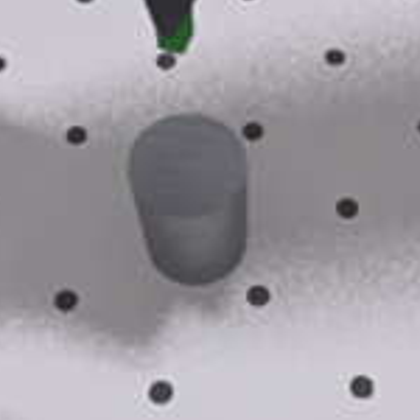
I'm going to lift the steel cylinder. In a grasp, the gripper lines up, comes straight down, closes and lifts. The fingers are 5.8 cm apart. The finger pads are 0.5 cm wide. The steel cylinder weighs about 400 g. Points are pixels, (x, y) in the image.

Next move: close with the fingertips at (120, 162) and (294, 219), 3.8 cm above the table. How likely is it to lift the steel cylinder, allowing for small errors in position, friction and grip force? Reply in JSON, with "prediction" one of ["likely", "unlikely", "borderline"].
{"prediction": "likely"}
